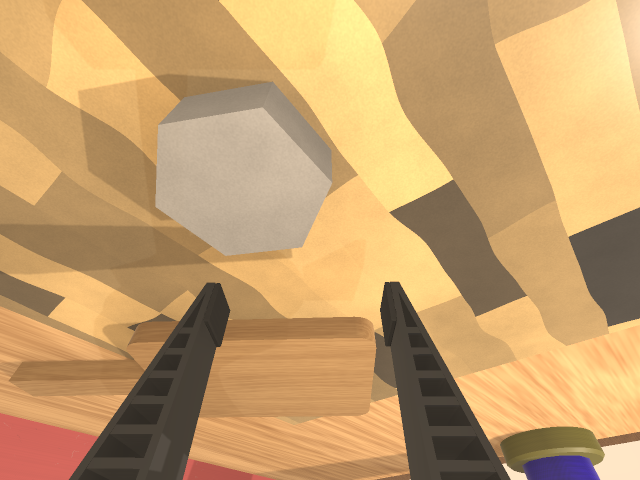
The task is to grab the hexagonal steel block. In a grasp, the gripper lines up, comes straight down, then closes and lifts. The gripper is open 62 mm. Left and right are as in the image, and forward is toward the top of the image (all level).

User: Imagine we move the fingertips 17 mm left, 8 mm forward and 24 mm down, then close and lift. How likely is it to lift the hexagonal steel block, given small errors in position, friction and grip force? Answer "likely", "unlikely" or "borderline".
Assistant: unlikely

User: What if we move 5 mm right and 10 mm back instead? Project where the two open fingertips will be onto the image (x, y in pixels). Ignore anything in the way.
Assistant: [242, 311] and [390, 310]

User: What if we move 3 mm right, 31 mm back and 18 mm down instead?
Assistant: [252, 306] and [375, 306]

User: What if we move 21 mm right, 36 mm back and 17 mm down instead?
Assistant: [288, 312] and [409, 312]
